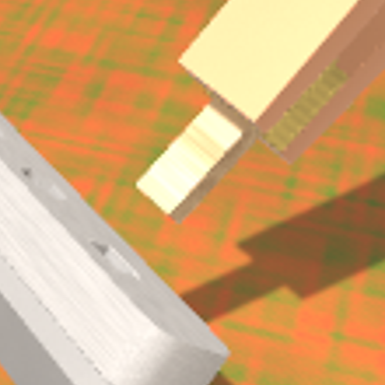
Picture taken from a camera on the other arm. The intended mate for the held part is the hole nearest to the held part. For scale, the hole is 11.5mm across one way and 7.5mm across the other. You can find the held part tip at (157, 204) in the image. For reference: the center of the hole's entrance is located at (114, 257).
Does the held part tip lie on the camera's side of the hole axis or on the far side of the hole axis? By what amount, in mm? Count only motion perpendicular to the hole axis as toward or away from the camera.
Hard to tell from this view: somewhere between 9 mm to the camera's side and 4 mm to the far side. A closer look or another angle would help.

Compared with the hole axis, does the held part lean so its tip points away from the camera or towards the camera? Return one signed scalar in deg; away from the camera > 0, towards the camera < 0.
-9

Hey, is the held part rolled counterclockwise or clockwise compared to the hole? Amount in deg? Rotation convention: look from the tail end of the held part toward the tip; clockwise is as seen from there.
Unclear from this view: probably between 12° clockwise and 21° counterclockwise. A closer look or another angle would help.

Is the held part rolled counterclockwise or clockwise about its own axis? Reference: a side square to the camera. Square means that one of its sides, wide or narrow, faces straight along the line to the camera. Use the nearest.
Clockwise

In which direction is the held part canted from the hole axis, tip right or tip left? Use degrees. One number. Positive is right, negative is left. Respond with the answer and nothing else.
-7
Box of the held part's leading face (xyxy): [135, 185, 179, 225]
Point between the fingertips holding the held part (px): (235, 113)
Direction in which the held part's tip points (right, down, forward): [-0.67, 0.74, 0.04]
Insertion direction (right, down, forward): [-0.54, 0.82, 0.18]
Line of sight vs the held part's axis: 89°
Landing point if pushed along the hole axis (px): (117, 260)
